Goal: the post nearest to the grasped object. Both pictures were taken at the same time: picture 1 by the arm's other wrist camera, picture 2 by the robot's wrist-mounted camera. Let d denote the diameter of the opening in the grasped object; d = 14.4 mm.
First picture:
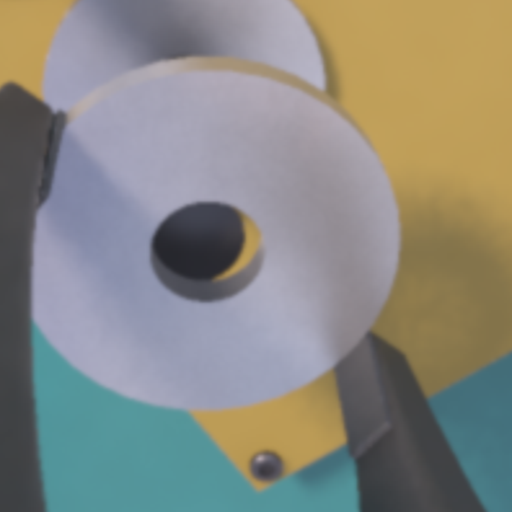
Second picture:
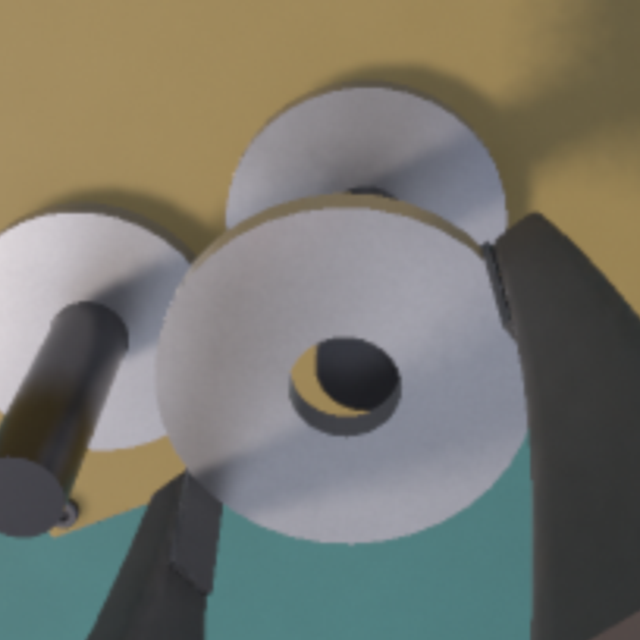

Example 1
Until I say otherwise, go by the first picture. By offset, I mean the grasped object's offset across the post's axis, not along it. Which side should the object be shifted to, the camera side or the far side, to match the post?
The far side, 3 mm.
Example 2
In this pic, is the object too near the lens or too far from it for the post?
Too near
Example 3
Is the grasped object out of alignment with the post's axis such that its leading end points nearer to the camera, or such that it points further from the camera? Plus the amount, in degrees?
0°
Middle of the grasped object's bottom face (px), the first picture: [205, 232]
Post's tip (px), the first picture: [193, 238]
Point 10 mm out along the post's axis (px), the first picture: [195, 276]
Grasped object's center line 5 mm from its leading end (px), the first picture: [207, 251]
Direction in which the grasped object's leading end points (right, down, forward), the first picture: [-0.02, -0.45, 0.89]
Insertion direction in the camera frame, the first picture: [-0.02, -0.45, 0.89]
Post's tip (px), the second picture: [366, 366]
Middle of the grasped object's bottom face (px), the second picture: [345, 367]
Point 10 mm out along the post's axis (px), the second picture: [366, 404]
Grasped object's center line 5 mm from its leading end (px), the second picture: [345, 386]
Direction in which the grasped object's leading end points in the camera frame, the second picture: [0.03, -0.46, 0.89]
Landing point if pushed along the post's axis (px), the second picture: [346, 352]
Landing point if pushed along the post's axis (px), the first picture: [204, 217]
